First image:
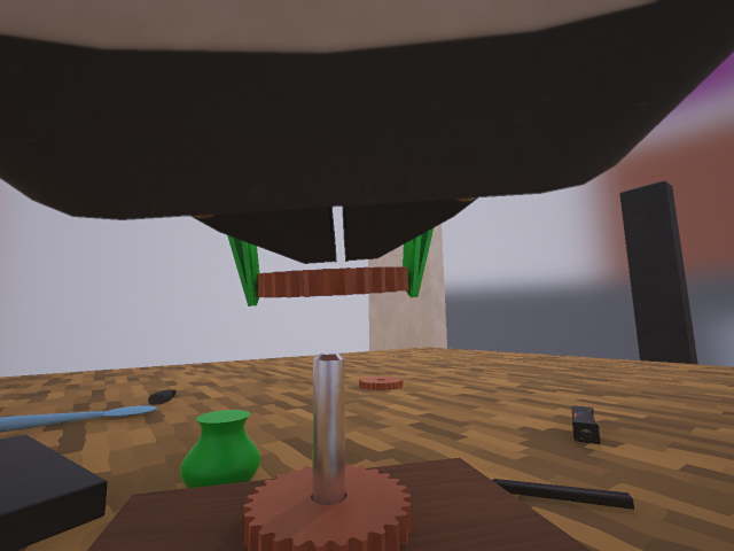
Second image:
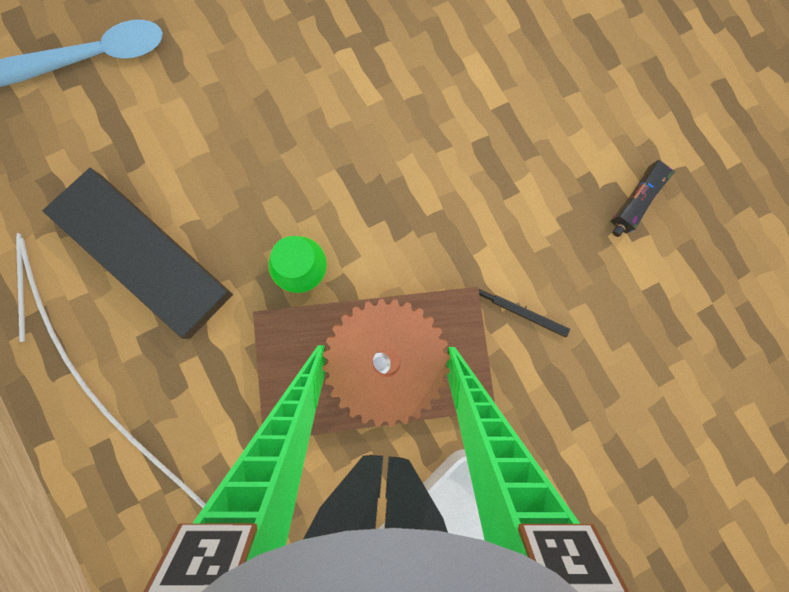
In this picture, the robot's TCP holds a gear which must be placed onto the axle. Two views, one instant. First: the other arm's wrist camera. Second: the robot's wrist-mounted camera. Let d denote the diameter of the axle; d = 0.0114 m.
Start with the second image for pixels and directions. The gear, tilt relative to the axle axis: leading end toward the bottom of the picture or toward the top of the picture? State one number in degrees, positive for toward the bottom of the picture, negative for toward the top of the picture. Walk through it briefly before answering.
Leading end at [386, 360]
10 mm back along its center line: [386, 363]
If it were straight, that would be at [387, 360]
The difference has a component of 2.6 px toward the bottom of the picture
At about 2.31 px/mm, that's 2.6 / 2.31 = 1.1 mm
Its rear end leans asin(1.1 / 10) = 6° that way, so its leading end points toward the top of the picture
Answer: -6
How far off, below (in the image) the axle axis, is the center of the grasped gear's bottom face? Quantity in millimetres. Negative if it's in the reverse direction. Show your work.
Leading end at [386, 360], axle at [379, 363]
Gap along the axis ≈ 22.4 mm
Pushed straight on, it lands at [383, 359]
Its miss has a component of 4.3 px toward the top of the picture
Scale that way ≈ 1.98 px/mm
Offset = 4.3 / 1.98 = 2.2 mm
Answer: -2.2
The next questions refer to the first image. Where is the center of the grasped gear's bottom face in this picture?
[334, 293]
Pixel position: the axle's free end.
[329, 353]
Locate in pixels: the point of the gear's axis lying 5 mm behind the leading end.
[333, 279]
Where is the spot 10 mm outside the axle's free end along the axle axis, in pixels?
[329, 325]
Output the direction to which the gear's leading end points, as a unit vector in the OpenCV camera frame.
[0.05, 1.00, -0.02]
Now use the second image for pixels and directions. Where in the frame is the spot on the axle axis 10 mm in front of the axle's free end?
[380, 364]
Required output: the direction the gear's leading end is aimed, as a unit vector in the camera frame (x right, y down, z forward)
[-0.03, 0.01, 1.00]
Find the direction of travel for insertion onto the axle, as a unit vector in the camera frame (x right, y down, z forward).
[-0.08, 0.13, 0.99]
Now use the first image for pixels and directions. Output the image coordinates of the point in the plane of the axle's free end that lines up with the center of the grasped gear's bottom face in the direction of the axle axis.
[334, 352]
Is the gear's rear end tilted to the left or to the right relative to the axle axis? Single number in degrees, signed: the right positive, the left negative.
-3
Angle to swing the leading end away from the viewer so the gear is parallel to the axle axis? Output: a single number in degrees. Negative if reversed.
-7
